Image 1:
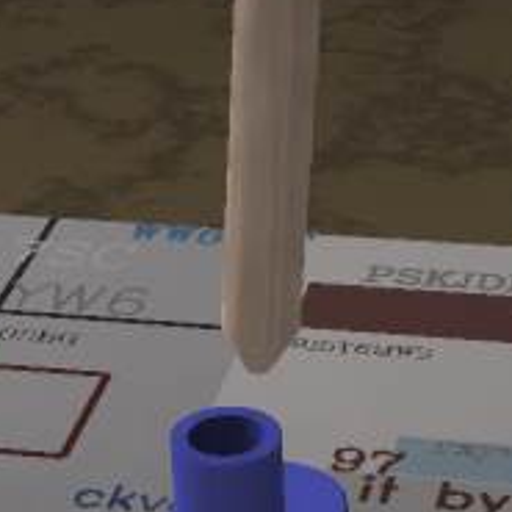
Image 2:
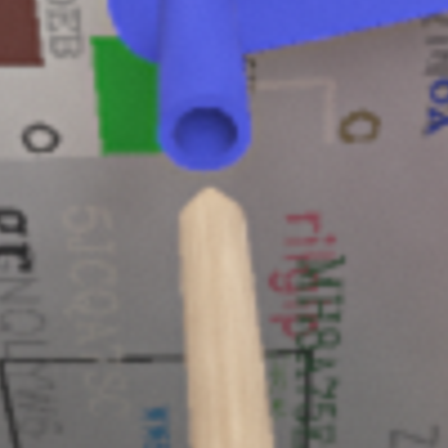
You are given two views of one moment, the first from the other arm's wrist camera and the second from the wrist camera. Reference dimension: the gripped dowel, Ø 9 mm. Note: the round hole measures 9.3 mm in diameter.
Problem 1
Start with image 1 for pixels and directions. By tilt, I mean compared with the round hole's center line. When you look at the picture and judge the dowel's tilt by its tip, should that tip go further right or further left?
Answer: The tip should go further right.
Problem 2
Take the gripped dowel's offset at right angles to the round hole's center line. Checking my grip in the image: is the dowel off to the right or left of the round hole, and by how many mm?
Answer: Right, 4 mm
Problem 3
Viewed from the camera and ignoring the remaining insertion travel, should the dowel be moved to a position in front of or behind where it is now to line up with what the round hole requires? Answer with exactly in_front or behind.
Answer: behind
